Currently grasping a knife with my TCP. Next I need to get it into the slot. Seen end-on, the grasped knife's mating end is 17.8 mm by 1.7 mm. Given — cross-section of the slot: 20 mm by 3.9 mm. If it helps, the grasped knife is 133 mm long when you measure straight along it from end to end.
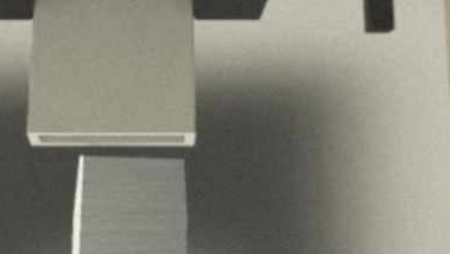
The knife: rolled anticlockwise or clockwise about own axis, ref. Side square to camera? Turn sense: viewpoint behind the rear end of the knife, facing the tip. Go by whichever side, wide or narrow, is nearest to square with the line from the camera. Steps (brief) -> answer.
Across its tip, its midline runs from (81, 156) to (182, 159)
Square to the camera, that would run from (73, 156) to (193, 159)
So it's rolled about 33° clockwise
Answer: Clockwise

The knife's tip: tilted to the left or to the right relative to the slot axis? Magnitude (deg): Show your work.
Tip at (133, 157)
10 mm back along its center line: (131, 231)
If it were straight, that would be at (132, 229)
The difference has a component of 1.0 px to the left
At about 7.23 px/mm, that's 1.0 / 7.23 = 0.1 mm
Its rear end leans asin(0.1 / 10) = 1° that way, so its tip points to the right
Answer: Right, 1°

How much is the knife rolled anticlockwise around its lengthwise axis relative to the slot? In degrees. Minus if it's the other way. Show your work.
Across its tip, its midline runs from (81, 156) to (182, 159)
Matched to the slot, that would run from (73, 156) to (193, 159)
So it's rolled about 35° clockwise
Answer: -35

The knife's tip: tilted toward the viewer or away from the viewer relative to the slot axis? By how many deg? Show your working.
Tip at (133, 157)
10 mm back along its center line: (131, 231)
If it were straight, that would be at (132, 229)
The difference has a component of 3.2 px away from the viewer
At about 1.39 px/mm, that's 3.2 / 1.39 = 2.3 mm
Its rear end leans asin(2.3 / 10) = 13° that way, so its tip points toward the viewer
Answer: Toward, 13°

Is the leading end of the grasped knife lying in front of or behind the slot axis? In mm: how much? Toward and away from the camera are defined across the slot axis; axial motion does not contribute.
Behind, 5.5 mm

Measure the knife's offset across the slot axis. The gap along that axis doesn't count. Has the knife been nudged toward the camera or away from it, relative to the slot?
Away from it

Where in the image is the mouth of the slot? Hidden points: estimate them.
(112, 139)

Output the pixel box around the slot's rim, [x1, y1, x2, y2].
[37, 135, 185, 143]

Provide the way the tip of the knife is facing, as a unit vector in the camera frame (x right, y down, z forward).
[0.02, -0.98, 0.22]

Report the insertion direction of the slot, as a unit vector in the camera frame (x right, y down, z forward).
[0.00, -0.90, 0.43]

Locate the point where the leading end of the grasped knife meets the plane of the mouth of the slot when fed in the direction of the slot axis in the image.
(133, 149)
